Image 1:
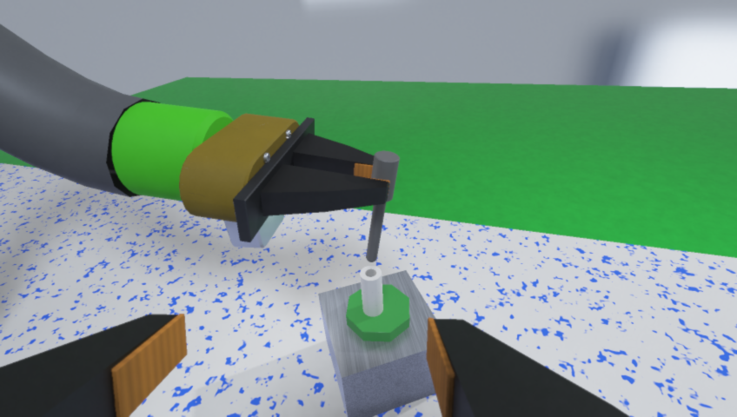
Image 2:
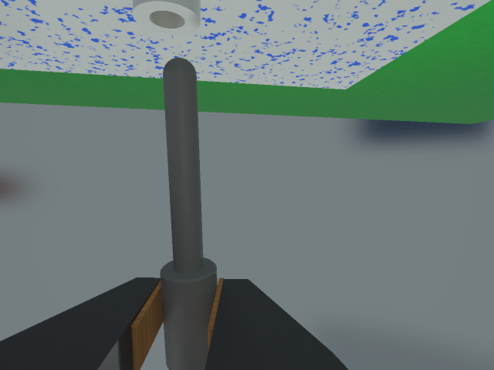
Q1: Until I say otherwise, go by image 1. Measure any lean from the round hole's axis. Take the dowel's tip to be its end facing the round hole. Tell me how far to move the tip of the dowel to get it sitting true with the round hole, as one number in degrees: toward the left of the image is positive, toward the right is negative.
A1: -9°
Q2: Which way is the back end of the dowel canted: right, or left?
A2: It's canted right.
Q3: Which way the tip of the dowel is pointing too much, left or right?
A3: It points too much to the left.
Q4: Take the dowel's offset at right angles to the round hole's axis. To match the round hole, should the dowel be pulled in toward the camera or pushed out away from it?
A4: Pulled in
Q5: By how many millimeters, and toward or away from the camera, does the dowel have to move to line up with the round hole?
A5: 2.6 mm toward the camera.
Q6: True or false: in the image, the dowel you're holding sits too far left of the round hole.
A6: False
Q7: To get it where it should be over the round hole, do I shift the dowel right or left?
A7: left
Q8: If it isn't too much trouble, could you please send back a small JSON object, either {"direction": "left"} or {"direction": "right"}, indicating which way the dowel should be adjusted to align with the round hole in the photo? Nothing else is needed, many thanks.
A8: {"direction": "left"}
